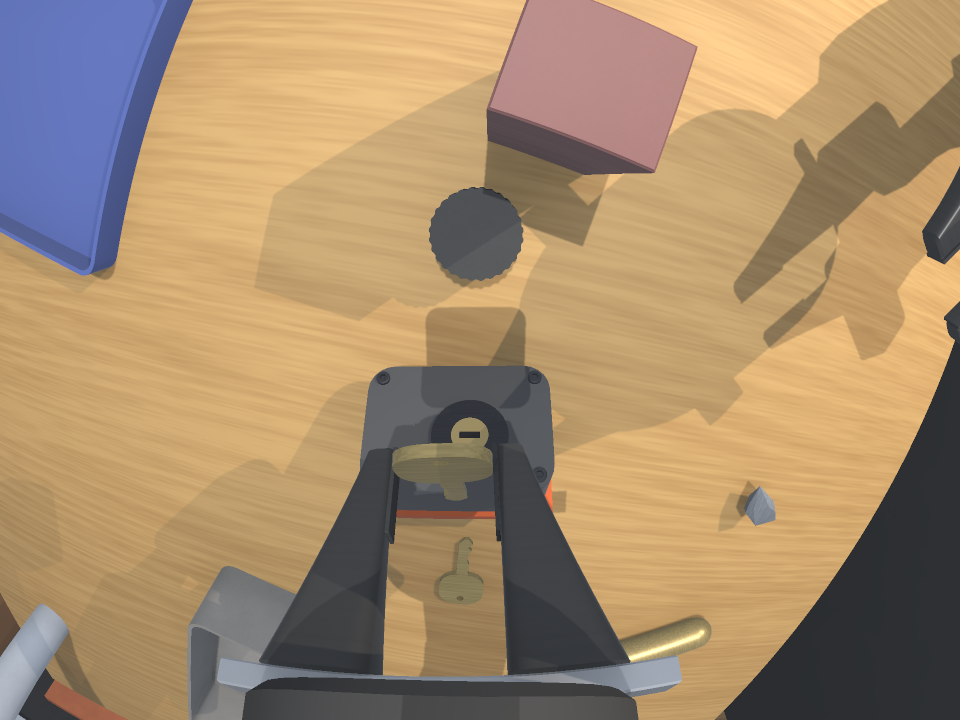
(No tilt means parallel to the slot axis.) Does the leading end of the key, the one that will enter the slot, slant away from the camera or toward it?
away

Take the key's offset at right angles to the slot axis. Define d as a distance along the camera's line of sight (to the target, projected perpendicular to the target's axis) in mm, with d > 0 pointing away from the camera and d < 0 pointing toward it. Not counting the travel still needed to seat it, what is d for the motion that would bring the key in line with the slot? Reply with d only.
23.3

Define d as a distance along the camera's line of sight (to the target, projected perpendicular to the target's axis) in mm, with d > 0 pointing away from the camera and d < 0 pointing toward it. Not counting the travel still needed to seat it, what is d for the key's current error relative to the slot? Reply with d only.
-23.3

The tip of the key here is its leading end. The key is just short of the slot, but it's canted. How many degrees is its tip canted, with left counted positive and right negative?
-2°

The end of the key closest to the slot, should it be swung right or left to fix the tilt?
It should be swung left.

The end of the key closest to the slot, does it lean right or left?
It leans right.

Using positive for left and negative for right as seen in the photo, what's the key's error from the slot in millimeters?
+7.5 mm

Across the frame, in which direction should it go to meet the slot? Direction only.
right

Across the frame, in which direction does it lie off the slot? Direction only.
left
